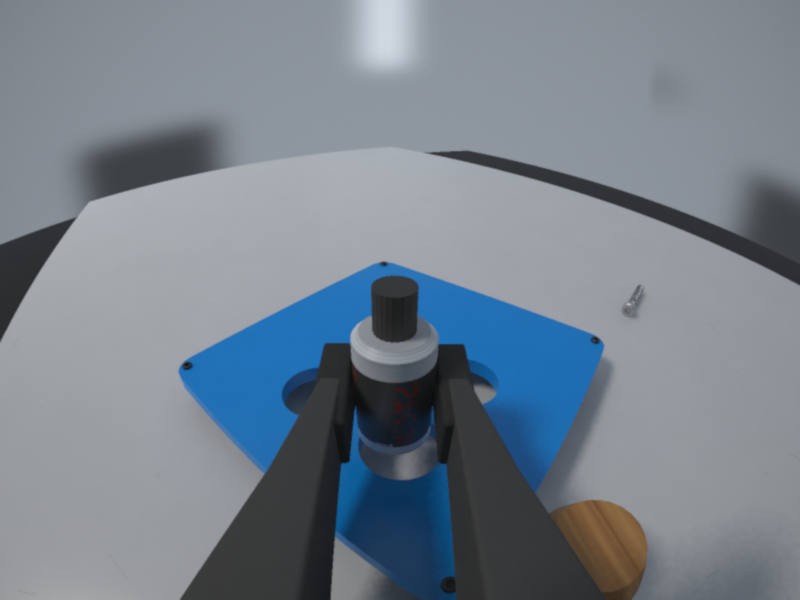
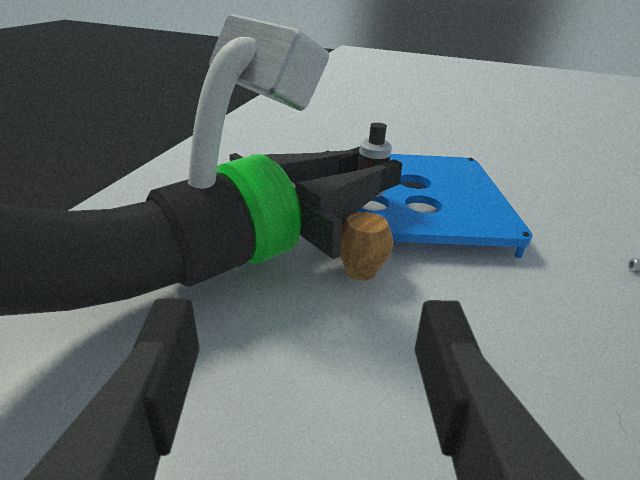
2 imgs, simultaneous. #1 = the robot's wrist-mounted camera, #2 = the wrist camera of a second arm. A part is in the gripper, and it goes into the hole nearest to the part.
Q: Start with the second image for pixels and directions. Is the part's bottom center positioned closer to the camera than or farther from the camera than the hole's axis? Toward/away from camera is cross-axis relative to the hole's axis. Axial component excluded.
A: farther
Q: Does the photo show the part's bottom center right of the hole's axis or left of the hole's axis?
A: left
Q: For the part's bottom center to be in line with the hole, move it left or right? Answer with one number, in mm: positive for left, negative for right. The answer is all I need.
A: -1.6
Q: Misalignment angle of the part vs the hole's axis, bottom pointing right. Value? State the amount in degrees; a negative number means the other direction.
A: 0
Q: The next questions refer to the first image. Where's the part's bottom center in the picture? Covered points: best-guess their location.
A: (393, 430)
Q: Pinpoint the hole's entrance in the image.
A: (401, 444)
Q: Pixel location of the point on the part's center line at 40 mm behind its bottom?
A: (394, 320)
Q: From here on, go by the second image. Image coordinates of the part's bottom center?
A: (370, 191)
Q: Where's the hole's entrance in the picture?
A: (371, 201)
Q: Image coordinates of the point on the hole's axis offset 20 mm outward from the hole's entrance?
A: (374, 176)
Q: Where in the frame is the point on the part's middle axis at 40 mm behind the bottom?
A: (376, 138)
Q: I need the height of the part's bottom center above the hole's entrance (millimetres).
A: 6.8 mm
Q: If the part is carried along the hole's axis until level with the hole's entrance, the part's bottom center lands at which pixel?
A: (368, 200)
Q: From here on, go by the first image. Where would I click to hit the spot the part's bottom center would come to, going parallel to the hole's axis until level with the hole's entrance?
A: (393, 444)
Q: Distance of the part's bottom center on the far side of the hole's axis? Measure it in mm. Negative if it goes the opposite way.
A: 0.1
